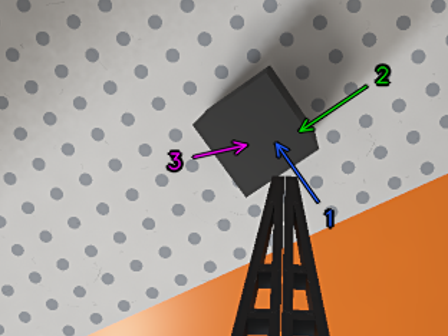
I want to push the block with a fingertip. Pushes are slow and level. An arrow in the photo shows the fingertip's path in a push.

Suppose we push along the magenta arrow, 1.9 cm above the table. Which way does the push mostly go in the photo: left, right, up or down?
right

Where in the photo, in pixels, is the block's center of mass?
(258, 127)

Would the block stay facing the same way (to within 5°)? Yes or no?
No
